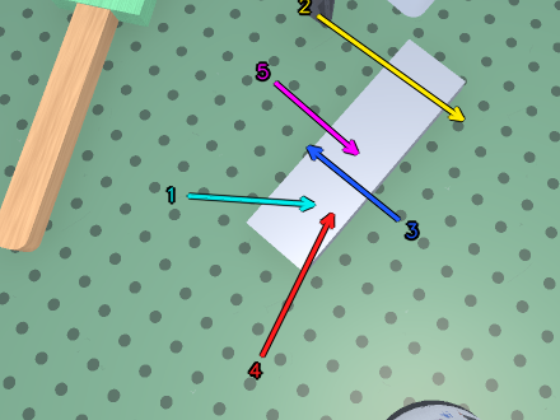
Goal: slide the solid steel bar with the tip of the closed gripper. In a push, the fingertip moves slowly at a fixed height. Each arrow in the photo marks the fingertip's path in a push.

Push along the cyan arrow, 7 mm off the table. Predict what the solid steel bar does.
It slides, and turns counterclockwise by about 20° (seen from above).

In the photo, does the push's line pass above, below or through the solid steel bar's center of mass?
Below it

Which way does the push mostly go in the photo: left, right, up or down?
right

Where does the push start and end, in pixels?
From (189, 196) to (312, 204)
